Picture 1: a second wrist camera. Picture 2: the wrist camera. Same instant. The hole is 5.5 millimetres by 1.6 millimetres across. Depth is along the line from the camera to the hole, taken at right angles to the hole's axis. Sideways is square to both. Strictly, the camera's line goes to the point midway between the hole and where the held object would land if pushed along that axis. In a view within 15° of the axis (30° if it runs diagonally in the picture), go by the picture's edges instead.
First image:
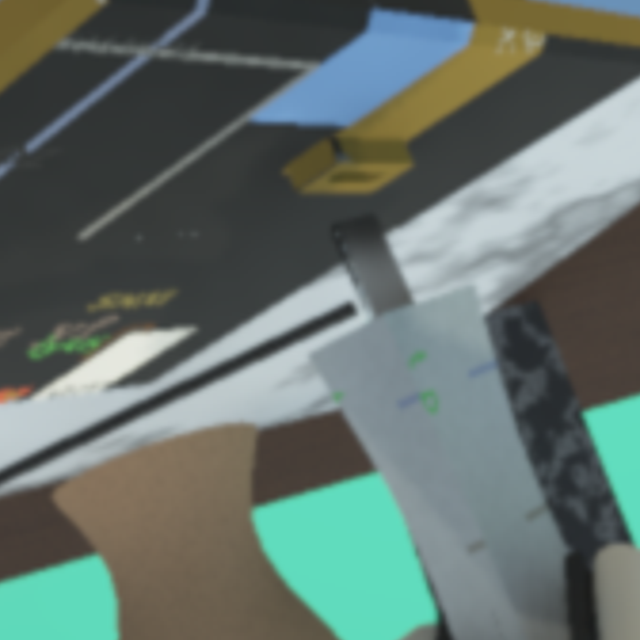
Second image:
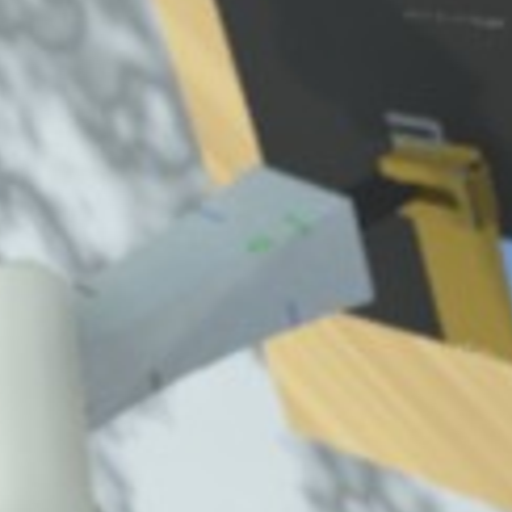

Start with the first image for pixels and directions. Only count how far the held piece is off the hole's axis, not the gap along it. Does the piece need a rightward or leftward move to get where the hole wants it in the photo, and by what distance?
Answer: Rightward, 1.4 mm

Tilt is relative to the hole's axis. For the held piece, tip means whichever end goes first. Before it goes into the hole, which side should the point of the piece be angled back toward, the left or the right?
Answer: It should be angled back toward the right.

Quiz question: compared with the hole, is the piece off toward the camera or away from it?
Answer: Away from it

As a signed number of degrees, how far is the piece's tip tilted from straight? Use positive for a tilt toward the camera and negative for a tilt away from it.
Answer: +8°
